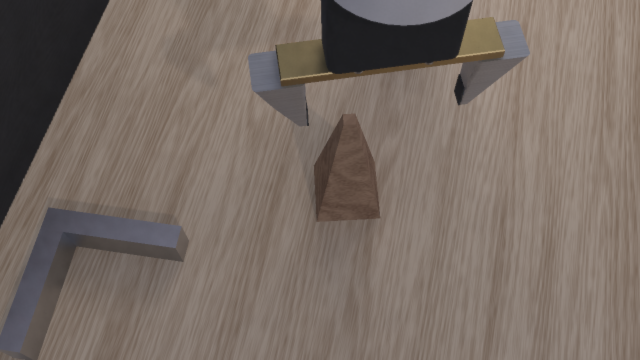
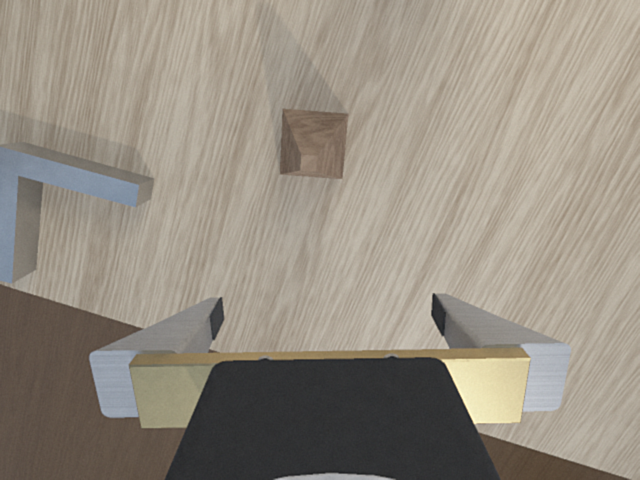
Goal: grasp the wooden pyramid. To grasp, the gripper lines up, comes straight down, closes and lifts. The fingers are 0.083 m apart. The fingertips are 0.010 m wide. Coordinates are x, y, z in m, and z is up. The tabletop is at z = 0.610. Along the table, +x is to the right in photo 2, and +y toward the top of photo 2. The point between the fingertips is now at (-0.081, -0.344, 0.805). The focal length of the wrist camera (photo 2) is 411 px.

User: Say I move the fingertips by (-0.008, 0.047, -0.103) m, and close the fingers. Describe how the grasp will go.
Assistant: It's held firmly, and lifts cleanly.

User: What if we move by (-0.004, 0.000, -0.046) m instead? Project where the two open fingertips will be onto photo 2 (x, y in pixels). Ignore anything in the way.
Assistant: (236, 265) and (400, 262)

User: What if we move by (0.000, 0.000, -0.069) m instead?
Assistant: (251, 250) and (400, 247)

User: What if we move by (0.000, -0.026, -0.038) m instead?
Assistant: (244, 320) and (408, 317)

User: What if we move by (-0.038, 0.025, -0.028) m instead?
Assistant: (147, 228) and (333, 224)
